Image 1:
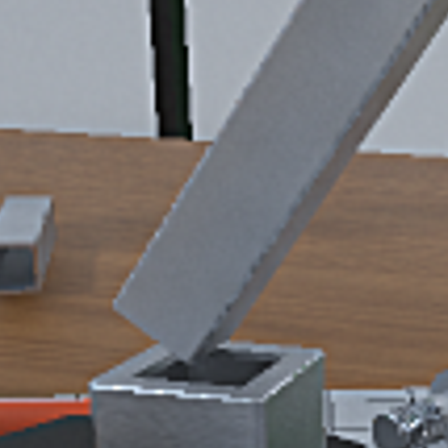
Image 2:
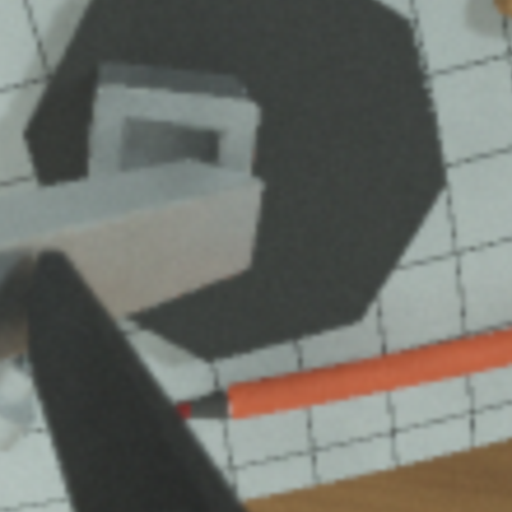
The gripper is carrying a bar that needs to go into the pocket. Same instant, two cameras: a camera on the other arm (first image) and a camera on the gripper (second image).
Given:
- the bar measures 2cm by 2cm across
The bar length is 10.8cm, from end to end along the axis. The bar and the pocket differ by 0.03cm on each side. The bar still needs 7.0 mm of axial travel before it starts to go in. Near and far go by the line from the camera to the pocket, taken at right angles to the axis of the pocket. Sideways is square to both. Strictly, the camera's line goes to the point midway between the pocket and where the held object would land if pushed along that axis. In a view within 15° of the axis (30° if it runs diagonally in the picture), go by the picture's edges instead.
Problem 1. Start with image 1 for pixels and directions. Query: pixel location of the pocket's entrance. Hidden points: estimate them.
[212, 365]
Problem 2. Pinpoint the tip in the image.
[173, 321]
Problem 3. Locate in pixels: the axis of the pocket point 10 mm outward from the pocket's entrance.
[209, 318]
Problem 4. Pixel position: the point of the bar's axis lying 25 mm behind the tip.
[232, 230]
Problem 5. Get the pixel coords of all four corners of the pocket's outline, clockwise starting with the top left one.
[140, 375], [187, 347], [279, 355], [238, 384]
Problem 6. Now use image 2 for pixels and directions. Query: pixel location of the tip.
[216, 214]
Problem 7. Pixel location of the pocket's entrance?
[169, 174]
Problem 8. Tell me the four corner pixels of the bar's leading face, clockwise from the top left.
[183, 157], [263, 178], [248, 271], [171, 246]
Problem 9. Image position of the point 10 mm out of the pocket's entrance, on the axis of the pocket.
[172, 187]
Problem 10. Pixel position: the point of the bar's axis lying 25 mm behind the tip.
[154, 231]
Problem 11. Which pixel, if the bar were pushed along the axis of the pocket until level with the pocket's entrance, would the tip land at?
[213, 204]
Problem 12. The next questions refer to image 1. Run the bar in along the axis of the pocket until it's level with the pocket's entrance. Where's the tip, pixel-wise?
[175, 353]
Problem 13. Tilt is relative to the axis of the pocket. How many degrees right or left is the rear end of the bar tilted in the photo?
30° right.
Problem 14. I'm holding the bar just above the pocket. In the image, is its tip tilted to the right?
No
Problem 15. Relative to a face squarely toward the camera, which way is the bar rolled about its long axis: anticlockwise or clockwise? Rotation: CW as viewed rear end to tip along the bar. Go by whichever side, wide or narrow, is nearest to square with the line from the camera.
clockwise
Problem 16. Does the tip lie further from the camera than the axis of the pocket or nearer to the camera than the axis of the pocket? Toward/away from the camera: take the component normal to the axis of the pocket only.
further
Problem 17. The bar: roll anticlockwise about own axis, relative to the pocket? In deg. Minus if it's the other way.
0
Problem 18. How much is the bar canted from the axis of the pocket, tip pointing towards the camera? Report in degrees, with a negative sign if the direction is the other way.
-20
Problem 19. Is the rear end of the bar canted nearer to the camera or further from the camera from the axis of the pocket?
nearer
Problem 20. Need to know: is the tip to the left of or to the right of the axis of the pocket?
left
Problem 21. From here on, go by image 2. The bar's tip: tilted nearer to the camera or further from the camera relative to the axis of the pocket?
further
